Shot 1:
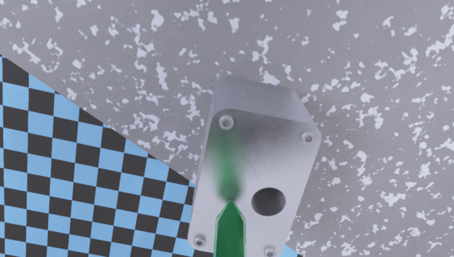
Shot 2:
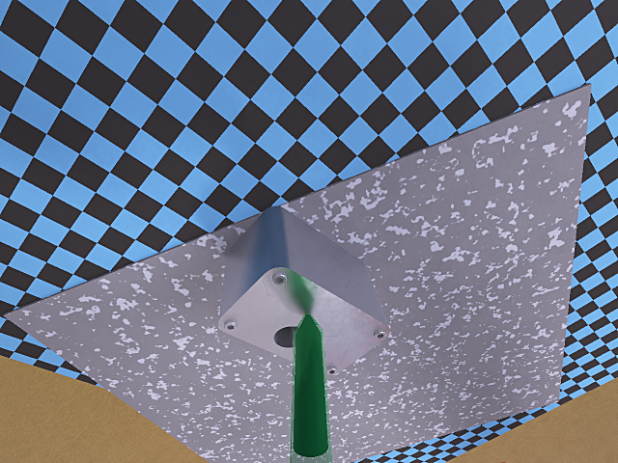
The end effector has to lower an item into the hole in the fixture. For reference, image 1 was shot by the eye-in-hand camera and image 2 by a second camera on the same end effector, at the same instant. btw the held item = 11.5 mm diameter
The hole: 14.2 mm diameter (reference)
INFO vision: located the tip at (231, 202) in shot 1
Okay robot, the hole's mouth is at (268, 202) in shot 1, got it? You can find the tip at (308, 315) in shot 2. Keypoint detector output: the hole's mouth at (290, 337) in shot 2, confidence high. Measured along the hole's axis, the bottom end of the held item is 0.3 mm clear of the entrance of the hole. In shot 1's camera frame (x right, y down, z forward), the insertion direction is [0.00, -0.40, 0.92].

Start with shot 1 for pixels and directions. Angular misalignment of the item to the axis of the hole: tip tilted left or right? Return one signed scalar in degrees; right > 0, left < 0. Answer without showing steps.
3
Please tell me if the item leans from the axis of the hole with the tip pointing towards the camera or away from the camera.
Towards
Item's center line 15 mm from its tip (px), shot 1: (230, 231)
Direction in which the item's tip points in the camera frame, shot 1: [0.03, -0.52, 0.85]
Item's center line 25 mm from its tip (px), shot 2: (309, 365)
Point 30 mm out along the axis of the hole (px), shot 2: (296, 405)
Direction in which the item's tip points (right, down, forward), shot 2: [-0.02, -0.49, 0.87]
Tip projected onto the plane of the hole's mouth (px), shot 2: (308, 314)
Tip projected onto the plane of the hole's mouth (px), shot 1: (231, 202)
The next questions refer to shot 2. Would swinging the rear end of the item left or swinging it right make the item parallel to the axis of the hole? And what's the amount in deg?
Right, 5 deg
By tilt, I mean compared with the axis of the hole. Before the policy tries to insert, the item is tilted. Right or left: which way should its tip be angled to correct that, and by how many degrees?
Left, 5 degrees
